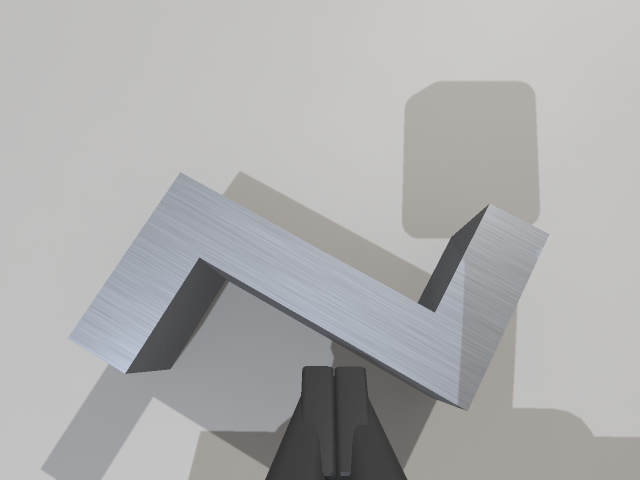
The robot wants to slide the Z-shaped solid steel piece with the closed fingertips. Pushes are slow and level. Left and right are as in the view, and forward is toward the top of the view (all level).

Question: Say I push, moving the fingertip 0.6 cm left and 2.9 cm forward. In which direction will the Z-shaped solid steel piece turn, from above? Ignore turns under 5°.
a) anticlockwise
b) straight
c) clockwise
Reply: a

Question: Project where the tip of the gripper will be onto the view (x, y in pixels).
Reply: (308, 250)
